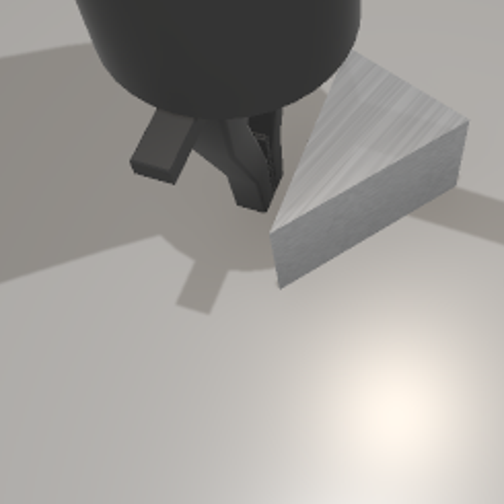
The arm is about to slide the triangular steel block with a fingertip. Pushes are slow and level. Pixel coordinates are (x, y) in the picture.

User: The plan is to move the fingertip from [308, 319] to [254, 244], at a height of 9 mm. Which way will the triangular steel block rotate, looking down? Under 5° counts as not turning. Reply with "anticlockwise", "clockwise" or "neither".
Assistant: clockwise
